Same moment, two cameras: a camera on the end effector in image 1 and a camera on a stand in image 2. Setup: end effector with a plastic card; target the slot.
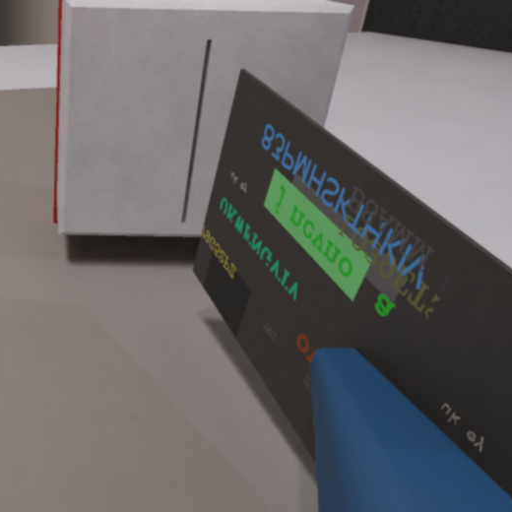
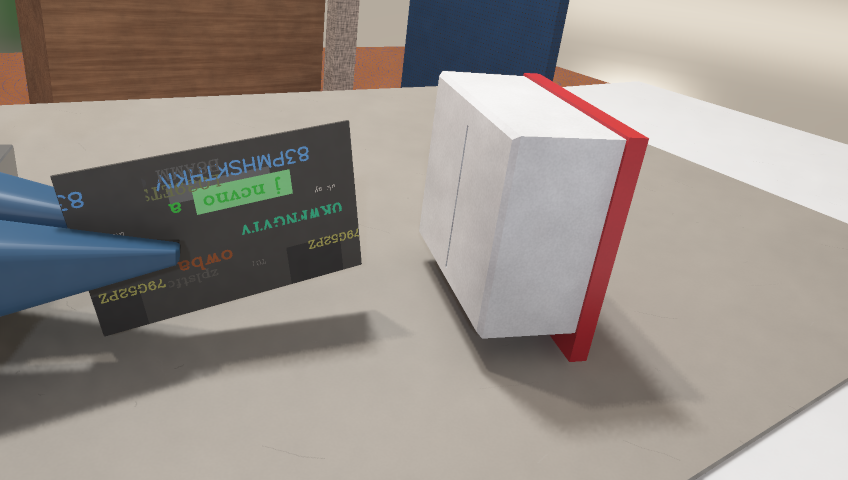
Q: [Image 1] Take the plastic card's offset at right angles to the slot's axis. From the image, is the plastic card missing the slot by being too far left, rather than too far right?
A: Yes

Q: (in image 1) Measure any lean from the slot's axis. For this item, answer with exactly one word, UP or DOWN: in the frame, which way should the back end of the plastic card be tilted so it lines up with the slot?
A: UP

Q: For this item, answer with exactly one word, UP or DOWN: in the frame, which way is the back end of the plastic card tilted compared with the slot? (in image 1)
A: DOWN

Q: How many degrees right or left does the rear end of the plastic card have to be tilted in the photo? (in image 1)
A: 12° left.

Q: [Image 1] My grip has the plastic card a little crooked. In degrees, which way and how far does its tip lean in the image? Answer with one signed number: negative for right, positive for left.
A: 12°
